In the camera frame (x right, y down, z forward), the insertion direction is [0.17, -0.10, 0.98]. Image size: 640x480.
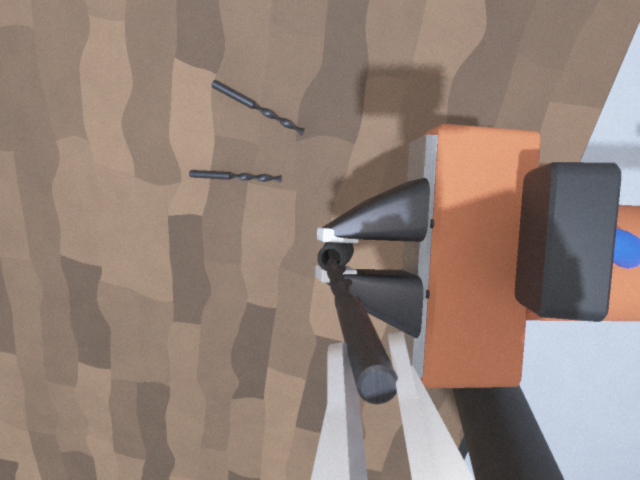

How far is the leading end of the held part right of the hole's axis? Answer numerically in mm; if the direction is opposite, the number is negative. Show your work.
Leading end at [334, 266], hole at [330, 258]
Gap along the axis ≈ 11.8 mm
Pushed straight in, it lands at [337, 262]
Its miss has a component of 6.8 px right
Scale that way ≈ 2.22 px/mm
Offset = 6.8 / 2.22 = 3.1 mm
=> 3.1
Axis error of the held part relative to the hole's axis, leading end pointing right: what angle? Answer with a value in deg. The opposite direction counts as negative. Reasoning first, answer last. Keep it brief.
Leading end at [334, 266]
50 mm back along its center line: [348, 304]
If it were straight, that would be at [316, 289]
The difference has a component of 31.9 px right
At about 3.3 px/mm, that's 31.9 / 3.3 = 9.7 mm
Its tail end leans asin(9.7 / 50) = 11° that way, so its leading end points left
=> -11
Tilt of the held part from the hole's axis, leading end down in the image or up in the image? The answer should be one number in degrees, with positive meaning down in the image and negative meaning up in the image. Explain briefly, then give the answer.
Leading end at [334, 266]
50 mm back along its center line: [348, 304]
If it were straight, that would be at [316, 289]
The difference has a component of 14.9 px down in the image
At about 3.26 px/mm, that's 14.9 / 3.26 = 4.6 mm
Its tail end leans asin(4.6 / 50) = 5° that way, so its leading end points up in the image
=> -5
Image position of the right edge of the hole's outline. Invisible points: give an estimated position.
[340, 258]
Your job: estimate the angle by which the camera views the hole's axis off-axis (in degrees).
10
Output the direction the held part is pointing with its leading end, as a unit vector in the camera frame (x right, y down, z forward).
[-0.03, -0.19, 0.98]
